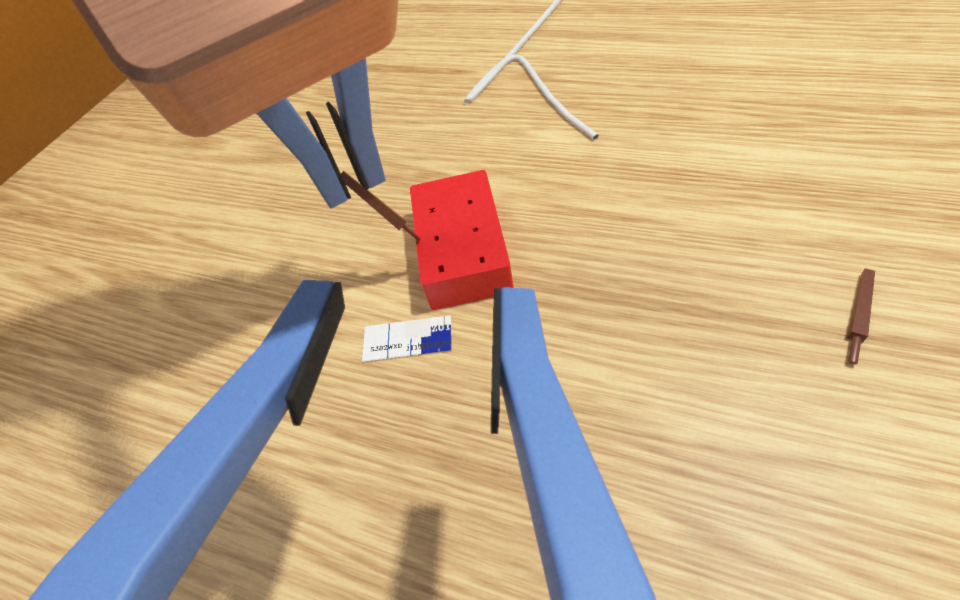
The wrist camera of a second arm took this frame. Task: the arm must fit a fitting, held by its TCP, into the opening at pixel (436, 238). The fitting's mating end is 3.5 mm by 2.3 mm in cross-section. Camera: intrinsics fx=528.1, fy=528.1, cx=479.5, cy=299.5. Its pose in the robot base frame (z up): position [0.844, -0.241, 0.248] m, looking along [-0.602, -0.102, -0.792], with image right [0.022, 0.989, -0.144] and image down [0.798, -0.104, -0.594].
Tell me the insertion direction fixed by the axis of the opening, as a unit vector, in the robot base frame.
[0.00, 0.00, -1.00]

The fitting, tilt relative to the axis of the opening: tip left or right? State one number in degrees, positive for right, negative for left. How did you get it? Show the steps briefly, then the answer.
Tip at [418, 239]
50 mm back along its center line: [349, 180]
If it were straight, that would be at [392, 164]
The difference has a component of 48.1 px left
At about 2.18 px/mm, that's 48.1 / 2.18 = 22.1 mm
Its top leans asin(22.1 / 50) = 26° that way, so its tip points right
Final answer: 26

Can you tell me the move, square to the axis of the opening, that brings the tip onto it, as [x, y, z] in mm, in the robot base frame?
[-1.0, 9.1, 0.0]

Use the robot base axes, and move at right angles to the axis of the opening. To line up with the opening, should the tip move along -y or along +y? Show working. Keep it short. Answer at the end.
Move right ≈ 9.1 mm, along [-0.26, 0.97, 0.00]
Move to the far side ≈ -1.4 mm, along [-0.97, -0.26, 0.00]
y: 9.1 × 0.97 + -1.4 × -0.26 = 9.2 mm
Final answer: +y

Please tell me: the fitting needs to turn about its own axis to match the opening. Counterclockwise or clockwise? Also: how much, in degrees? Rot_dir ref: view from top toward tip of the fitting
Unclear from this view: probably between 42° clockwise and 8° counterclockwise. I'd look again from closer, or from another side.

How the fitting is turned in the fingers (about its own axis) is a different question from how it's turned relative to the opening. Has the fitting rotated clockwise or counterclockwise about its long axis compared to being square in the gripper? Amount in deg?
Can't tell exactly from this view: somewhere between 17° clockwise and 33° counterclockwise. I'd look again from closer, or from another side.
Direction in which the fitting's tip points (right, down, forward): [0.58, 0.47, 0.67]
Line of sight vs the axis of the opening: 45°
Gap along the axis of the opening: 2.0 mm
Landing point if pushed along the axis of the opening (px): [419, 241]
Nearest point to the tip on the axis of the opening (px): [435, 235]
